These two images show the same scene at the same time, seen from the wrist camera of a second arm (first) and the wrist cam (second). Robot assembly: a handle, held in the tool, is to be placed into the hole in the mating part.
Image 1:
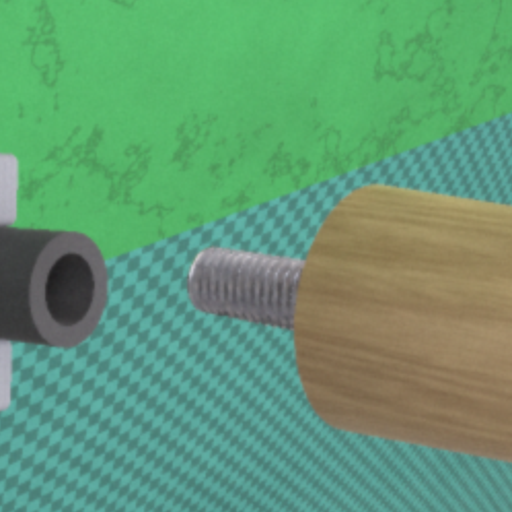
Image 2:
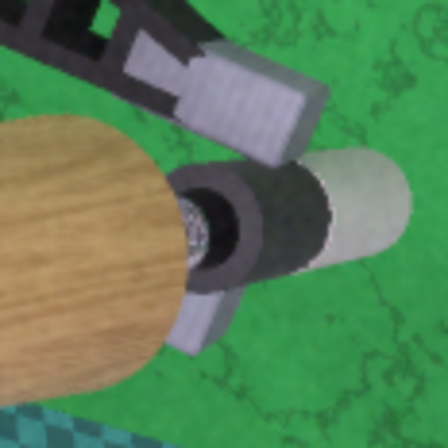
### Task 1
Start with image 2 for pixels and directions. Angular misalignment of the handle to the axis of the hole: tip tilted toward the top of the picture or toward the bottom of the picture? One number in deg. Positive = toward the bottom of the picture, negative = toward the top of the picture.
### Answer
0
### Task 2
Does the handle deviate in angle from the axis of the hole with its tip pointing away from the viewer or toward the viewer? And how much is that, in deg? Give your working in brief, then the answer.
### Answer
Tip at (175, 234)
20 mm back along its center line: (75, 251)
If it were straight, that would be at (95, 248)
The difference has a component of 20.0 px away from the viewer
At about 9.84 px/mm, that's 20.0 / 9.84 = 2.0 mm
Its rear end leans asin(2.0 / 20) = 6° that way, so its tip points toward the viewer
Final answer: 6° toward
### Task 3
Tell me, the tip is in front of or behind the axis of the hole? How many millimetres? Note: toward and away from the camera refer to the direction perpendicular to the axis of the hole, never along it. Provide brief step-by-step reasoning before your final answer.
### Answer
Image 2: tip at (175, 234), hole at (200, 228)
Image 1: tip at (207, 279), hole at (70, 289)
Let g be the gap along the axis, d the offset away from image 2's camera, and s the offset downward in image 2
s ≈ 0.1 mm
In image 2 it looks 2.6 mm out along the axis: 0.37 g + 0.93 d = 2.6
In image 1 it looks 15.8 mm out along the axis: 0.75 g - 0.5 d + 0.44 s = 15.8
Solving: g = 18.1 mm, d = -4.4 mm
Final answer: 4.4 mm in front
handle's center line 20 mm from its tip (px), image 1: (348, 304)
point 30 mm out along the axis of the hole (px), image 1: (274, 310)
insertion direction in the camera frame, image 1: [-0.81, -0.01, 0.59]
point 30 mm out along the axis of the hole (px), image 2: (88, 247)
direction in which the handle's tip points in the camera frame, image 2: [0.47, -0.04, 0.88]
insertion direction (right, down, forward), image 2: [0.38, -0.02, 0.92]
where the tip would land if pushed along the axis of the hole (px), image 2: (238, 223)
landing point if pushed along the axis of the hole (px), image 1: (90, 268)
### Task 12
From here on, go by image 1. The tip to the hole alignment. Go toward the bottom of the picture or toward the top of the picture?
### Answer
down
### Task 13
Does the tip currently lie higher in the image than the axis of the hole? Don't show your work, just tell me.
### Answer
yes
